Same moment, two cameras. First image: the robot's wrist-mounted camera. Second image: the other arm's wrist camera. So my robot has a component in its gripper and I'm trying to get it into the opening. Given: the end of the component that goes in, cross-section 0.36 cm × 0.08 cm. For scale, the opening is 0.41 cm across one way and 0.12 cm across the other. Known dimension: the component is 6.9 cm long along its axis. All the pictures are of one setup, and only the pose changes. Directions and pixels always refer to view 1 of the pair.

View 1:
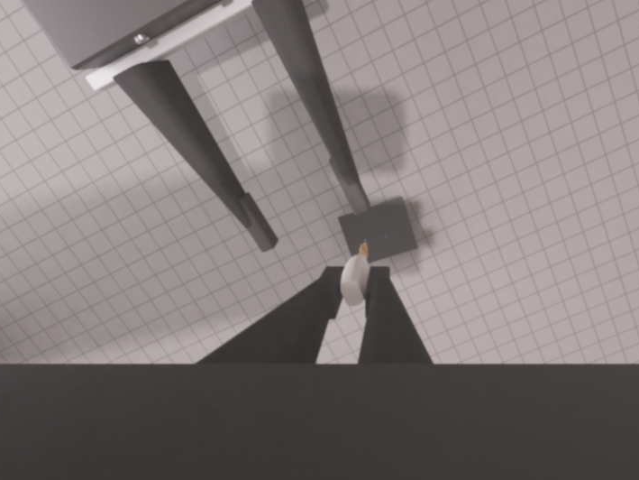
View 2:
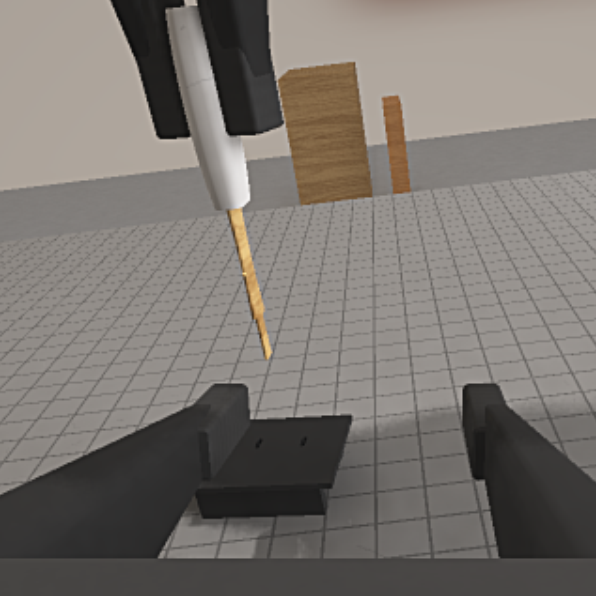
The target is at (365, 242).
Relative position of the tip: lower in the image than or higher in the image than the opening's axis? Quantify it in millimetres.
higher, 3.6 mm

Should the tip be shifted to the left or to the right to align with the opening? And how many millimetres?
left, 1.7 mm

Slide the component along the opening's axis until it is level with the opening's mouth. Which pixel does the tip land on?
(368, 235)

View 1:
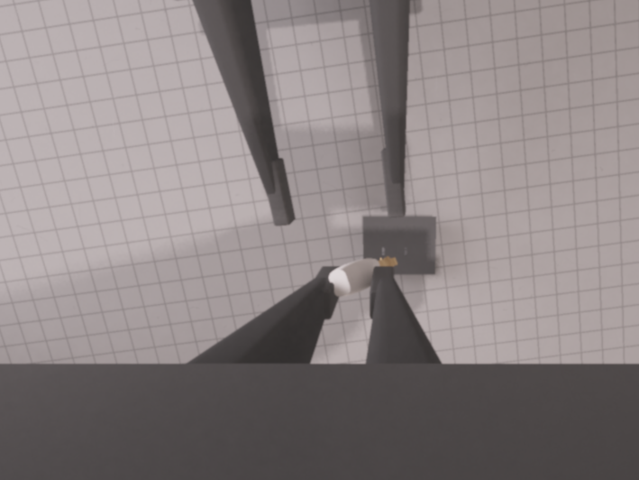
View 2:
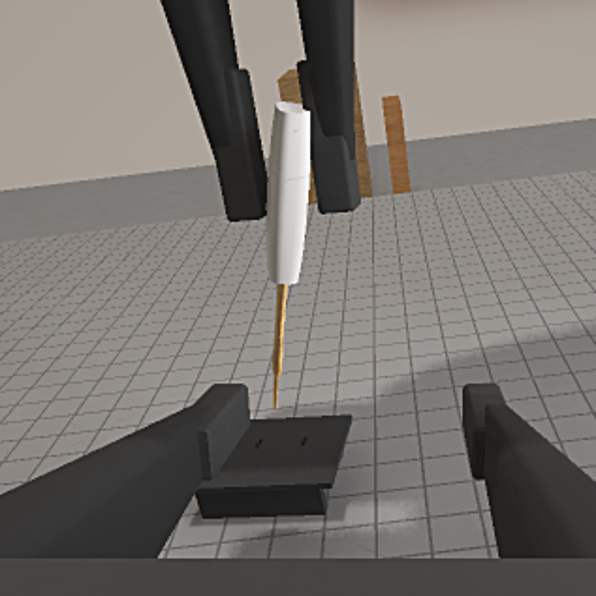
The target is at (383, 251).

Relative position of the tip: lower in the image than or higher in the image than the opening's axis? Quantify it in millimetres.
lower, 3.4 mm

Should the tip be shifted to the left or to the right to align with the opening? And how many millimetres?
left, 6.3 mm

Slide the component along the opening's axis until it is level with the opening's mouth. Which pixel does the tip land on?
(395, 258)

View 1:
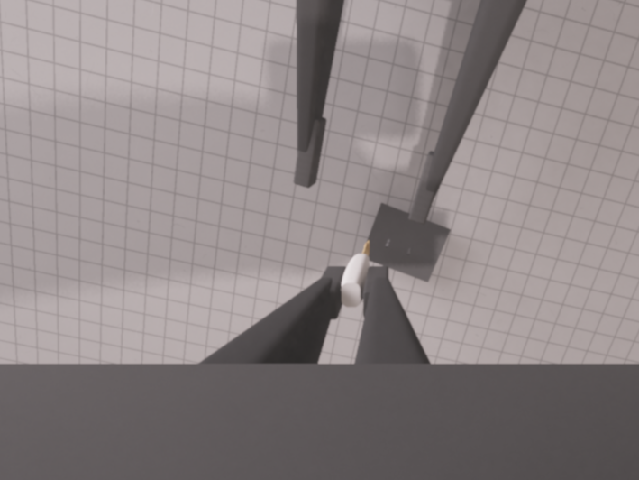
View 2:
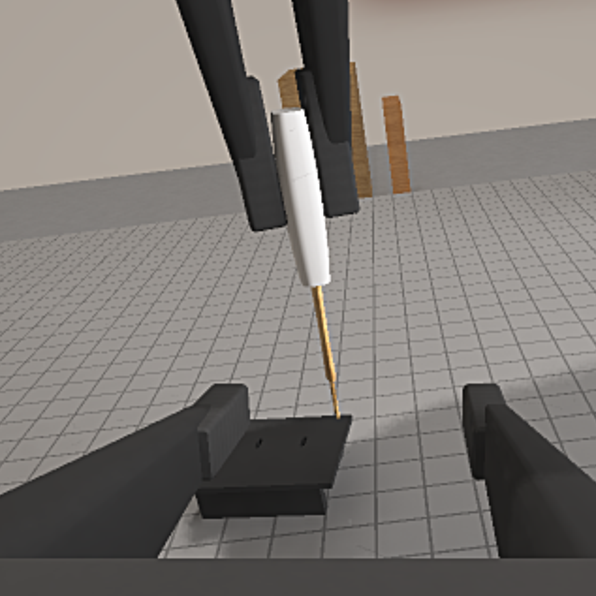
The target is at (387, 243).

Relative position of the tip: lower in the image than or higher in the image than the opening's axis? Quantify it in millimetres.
higher, 0.9 mm

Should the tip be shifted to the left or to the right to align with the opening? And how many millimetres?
right, 9.2 mm

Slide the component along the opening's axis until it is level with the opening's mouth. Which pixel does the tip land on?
(369, 241)

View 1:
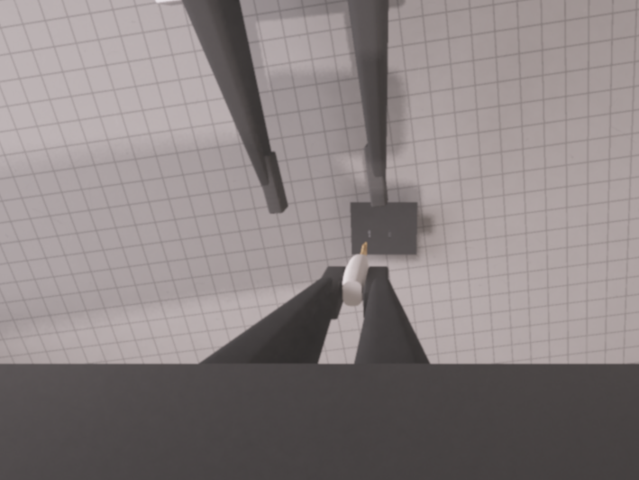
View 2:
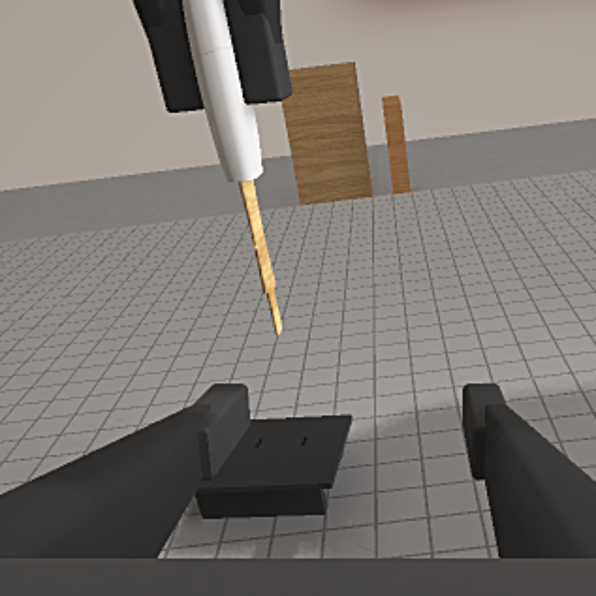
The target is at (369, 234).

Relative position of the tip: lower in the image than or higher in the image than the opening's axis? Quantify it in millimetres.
0.0 mm

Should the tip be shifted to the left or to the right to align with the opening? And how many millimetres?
0.0 mm

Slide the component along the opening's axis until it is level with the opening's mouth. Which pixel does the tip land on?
(369, 234)

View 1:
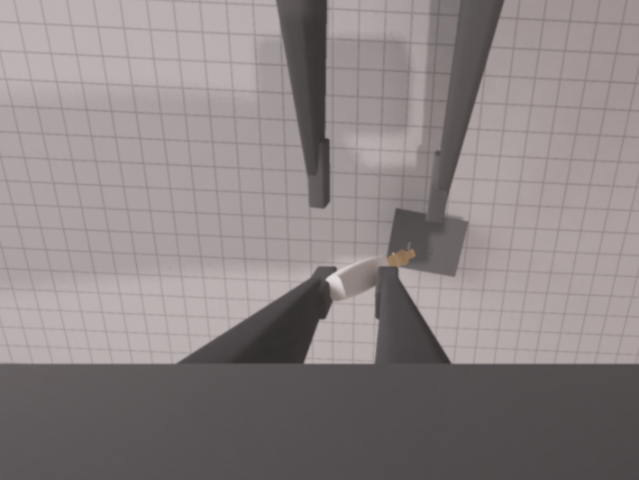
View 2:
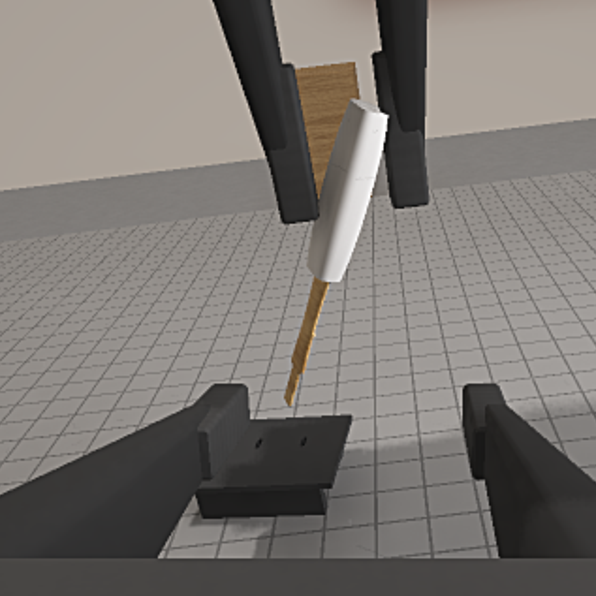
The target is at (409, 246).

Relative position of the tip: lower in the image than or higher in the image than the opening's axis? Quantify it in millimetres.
lower, 0.3 mm

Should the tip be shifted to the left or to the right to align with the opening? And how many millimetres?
left, 1.7 mm

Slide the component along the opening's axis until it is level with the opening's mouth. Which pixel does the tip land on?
(412, 246)
